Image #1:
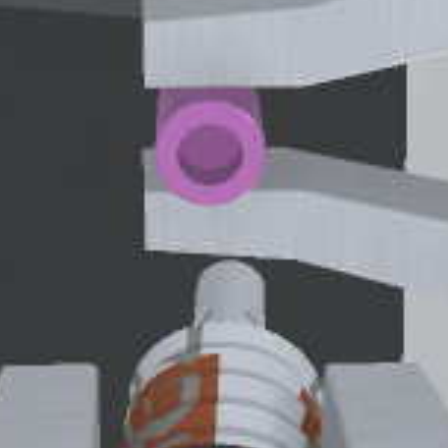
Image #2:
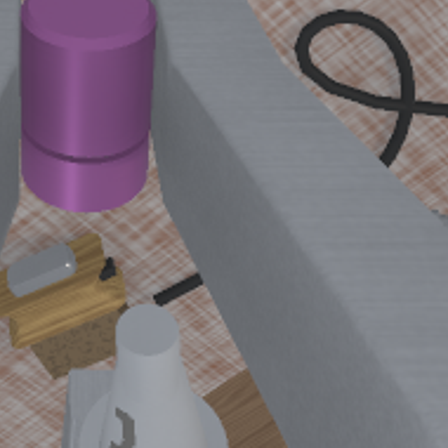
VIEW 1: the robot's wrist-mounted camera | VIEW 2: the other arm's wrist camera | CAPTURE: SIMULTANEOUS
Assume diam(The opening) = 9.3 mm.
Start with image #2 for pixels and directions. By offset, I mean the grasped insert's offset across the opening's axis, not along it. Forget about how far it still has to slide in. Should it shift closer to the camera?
No

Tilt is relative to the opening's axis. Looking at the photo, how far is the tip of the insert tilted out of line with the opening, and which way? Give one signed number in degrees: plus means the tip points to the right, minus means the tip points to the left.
-5°

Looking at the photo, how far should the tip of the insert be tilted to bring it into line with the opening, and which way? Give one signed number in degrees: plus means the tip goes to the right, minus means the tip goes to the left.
5°

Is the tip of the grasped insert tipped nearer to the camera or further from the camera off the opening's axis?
Nearer

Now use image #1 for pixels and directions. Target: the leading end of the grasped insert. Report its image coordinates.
(230, 288)

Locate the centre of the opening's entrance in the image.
(210, 155)

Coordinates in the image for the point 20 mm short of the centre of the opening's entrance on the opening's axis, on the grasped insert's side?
(212, 210)

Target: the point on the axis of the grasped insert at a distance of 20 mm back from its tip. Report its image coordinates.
(226, 379)

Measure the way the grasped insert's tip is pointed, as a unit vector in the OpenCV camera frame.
[0.09, -0.50, 0.86]

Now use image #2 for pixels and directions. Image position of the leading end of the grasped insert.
(147, 329)

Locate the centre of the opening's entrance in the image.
(84, 170)

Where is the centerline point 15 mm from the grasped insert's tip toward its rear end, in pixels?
(150, 402)

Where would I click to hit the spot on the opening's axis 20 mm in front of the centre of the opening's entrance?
(81, 289)

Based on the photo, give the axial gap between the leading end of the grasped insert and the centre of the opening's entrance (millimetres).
24.6 mm

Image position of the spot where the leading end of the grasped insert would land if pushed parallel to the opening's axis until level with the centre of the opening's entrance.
(156, 183)

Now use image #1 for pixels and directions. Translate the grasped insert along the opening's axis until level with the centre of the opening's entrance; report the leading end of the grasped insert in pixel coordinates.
(225, 212)
